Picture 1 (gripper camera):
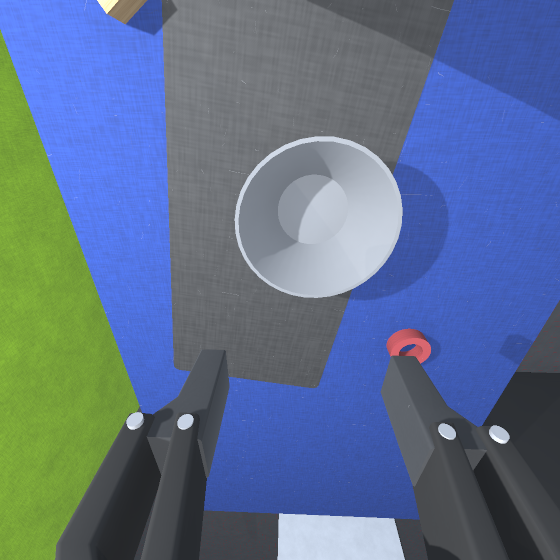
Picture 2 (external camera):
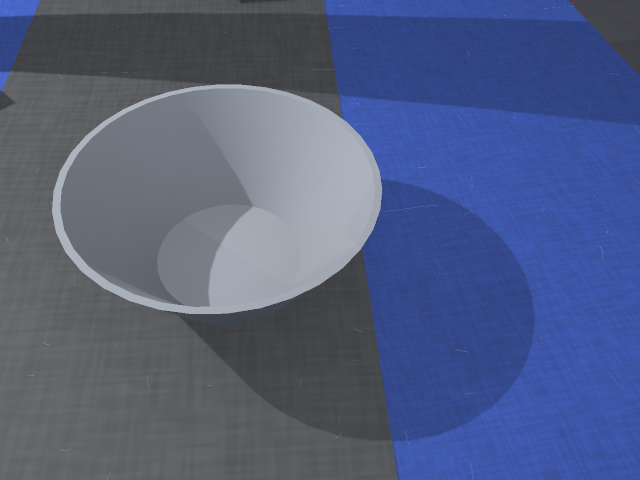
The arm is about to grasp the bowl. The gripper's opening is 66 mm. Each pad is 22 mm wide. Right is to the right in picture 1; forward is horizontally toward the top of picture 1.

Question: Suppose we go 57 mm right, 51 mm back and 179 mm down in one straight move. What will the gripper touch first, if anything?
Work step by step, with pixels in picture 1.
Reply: Path of the gripper's tip: (306, 372) to (348, 274)
Height above the table: 224 mm to 45 mm
After 191 mm, a finger hits the bowl at (307, 282).
Answer: The bowl
